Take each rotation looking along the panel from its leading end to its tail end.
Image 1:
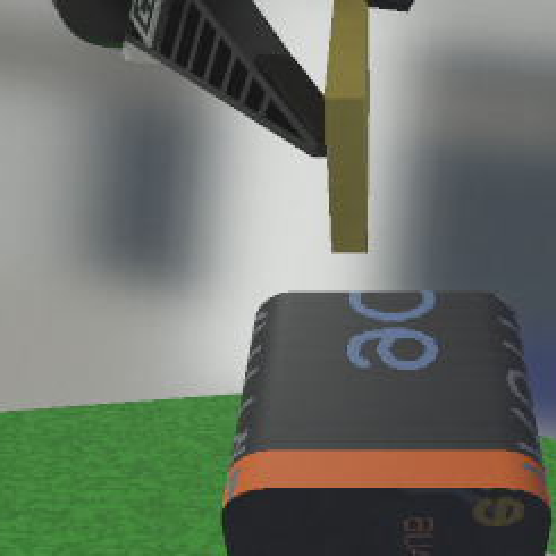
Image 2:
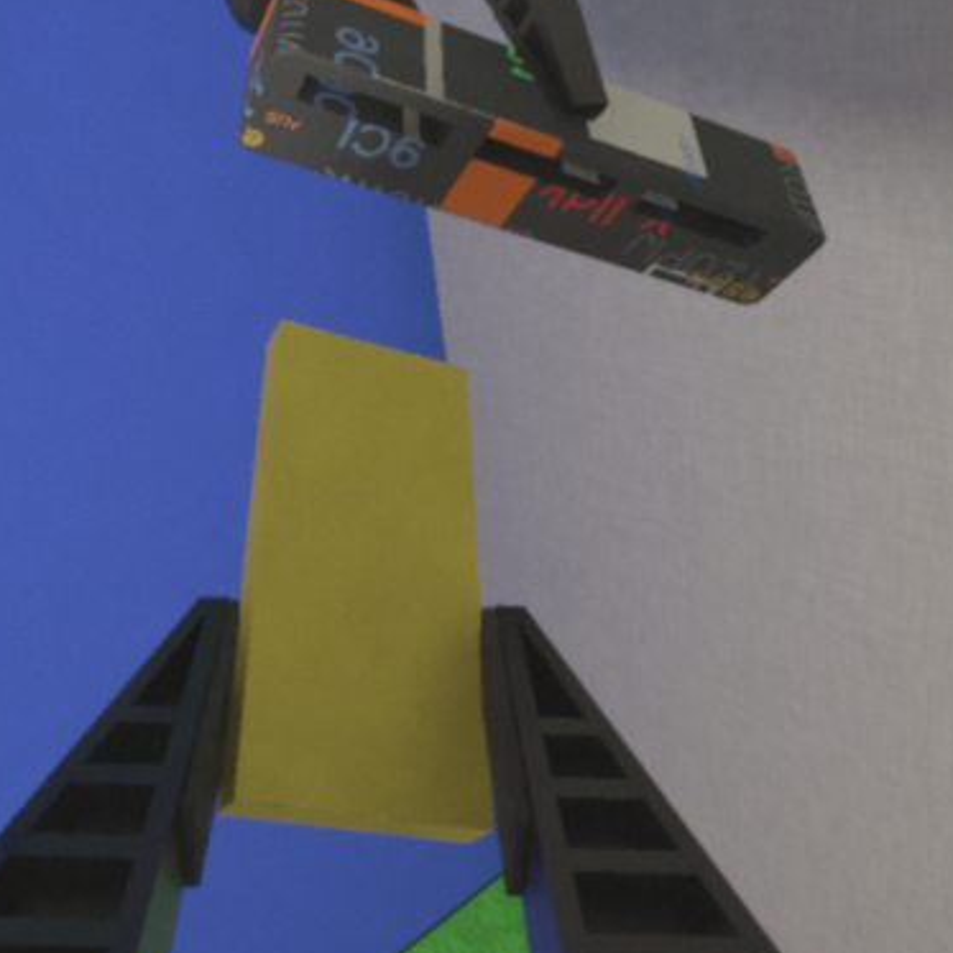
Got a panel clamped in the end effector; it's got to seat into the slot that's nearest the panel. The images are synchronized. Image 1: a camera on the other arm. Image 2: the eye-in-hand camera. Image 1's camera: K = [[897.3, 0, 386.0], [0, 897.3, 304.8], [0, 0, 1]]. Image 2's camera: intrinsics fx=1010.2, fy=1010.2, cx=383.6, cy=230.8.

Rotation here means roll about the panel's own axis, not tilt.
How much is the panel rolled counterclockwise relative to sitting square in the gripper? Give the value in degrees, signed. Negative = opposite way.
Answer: 21
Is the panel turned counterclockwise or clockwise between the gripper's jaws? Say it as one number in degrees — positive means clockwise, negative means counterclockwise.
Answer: -21
